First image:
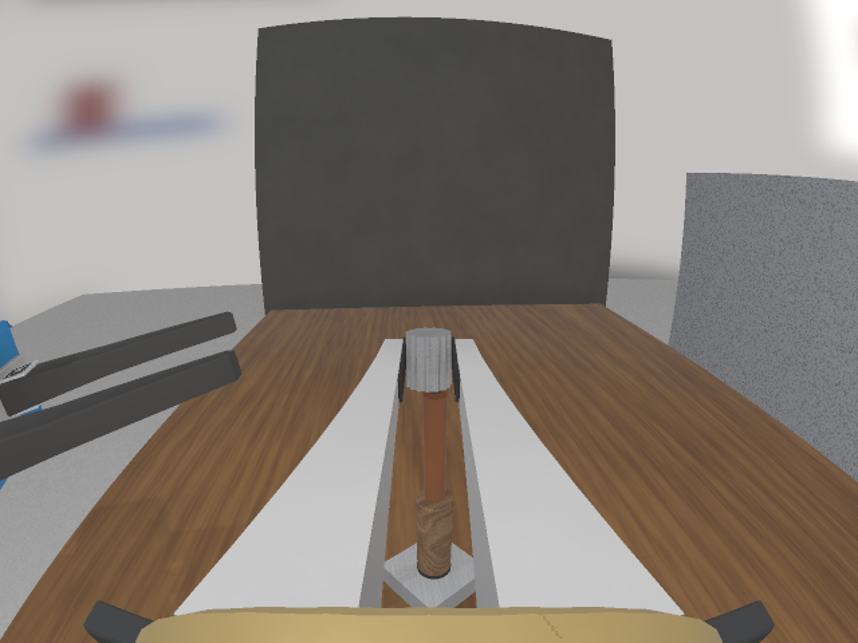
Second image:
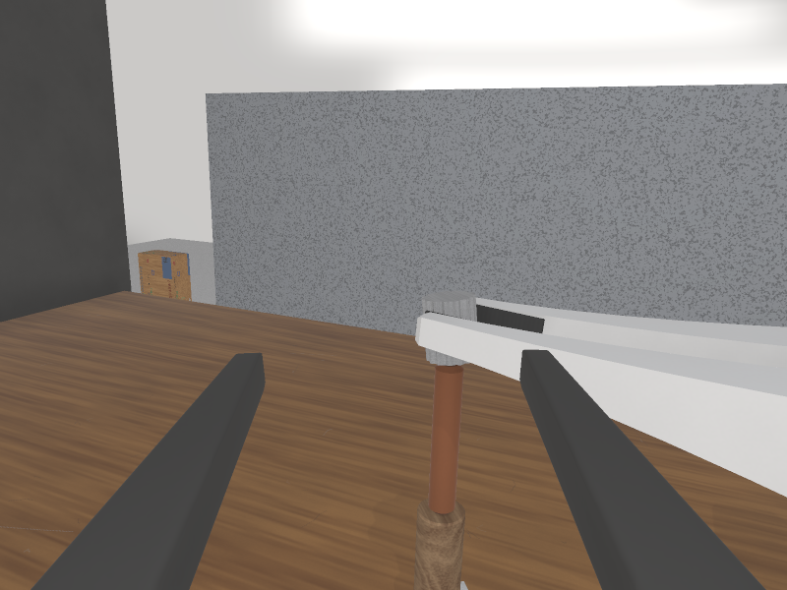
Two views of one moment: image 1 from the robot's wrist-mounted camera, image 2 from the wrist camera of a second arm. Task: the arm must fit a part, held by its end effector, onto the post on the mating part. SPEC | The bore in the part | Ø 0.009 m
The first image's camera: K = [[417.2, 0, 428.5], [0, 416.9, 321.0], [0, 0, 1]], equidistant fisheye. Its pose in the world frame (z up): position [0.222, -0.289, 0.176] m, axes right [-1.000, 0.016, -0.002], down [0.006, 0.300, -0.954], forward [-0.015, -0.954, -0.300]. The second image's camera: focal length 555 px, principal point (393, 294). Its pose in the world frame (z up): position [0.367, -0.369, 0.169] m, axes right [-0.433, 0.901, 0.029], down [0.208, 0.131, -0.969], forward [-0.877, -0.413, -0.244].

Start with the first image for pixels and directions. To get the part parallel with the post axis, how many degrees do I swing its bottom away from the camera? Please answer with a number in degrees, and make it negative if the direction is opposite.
7
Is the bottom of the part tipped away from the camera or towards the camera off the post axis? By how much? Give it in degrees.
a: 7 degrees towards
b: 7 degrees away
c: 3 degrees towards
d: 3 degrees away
a
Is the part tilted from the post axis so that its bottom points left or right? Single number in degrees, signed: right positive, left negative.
0
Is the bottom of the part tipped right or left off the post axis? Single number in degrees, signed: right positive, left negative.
0
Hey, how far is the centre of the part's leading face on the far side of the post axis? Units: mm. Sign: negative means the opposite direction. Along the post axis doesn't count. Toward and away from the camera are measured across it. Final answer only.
-1.6
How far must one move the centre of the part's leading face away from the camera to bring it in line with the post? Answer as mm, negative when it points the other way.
1.6
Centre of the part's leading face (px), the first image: (428, 384)
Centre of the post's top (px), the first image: (435, 390)
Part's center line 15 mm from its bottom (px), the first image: (428, 342)
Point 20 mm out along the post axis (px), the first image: (435, 336)
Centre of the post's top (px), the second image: (449, 363)
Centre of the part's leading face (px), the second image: (452, 357)
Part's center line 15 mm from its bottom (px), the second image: (449, 307)
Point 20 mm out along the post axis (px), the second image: (453, 298)
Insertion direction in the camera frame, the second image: [-0.03, 0.97, 0.24]
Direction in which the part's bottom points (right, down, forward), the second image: [0.08, 0.98, 0.19]
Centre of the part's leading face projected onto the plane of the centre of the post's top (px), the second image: (451, 366)
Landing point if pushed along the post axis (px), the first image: (428, 392)
